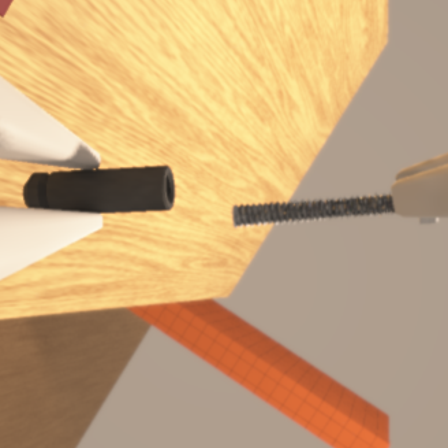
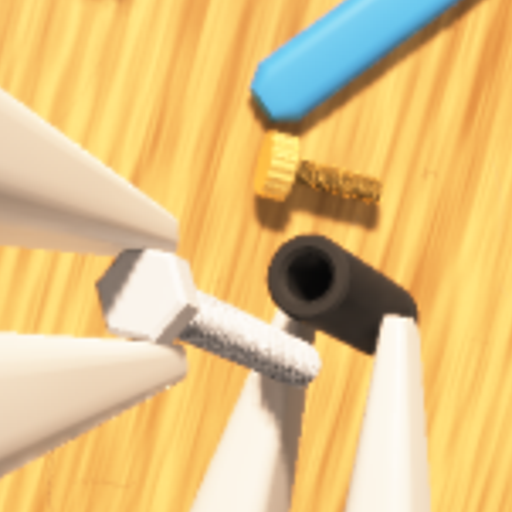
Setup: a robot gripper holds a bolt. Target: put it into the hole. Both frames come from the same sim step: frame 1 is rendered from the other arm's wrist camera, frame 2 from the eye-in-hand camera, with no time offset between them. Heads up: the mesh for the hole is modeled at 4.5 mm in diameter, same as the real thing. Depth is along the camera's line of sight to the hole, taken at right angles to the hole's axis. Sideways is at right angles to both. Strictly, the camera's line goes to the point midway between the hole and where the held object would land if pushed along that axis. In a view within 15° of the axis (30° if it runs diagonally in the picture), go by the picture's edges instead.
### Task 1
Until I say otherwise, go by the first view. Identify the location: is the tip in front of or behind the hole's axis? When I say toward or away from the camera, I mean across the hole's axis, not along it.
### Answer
In front
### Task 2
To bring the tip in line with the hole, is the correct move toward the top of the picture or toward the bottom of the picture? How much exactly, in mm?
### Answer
Up, 5 mm
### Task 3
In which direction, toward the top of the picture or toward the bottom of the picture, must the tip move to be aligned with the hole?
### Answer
Up
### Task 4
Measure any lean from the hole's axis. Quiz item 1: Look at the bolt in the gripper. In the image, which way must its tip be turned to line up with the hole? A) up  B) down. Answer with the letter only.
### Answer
A
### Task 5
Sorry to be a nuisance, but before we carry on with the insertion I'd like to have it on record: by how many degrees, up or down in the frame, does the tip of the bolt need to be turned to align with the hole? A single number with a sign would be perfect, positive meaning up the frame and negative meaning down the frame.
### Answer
+2°
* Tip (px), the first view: (233, 216)
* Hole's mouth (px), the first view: (170, 187)
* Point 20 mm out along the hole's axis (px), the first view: (281, 182)
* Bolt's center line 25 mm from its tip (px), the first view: (388, 203)
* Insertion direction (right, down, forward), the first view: [-0.98, 0.03, 0.19]
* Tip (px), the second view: (299, 365)
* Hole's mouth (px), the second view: (306, 276)
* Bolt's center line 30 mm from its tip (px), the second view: (152, 299)
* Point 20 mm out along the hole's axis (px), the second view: (231, 233)
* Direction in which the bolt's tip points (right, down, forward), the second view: [0.24, 0.06, 0.97]
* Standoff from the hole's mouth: 13 mm
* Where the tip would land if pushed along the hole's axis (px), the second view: (344, 384)
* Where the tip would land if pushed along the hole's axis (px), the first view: (157, 219)
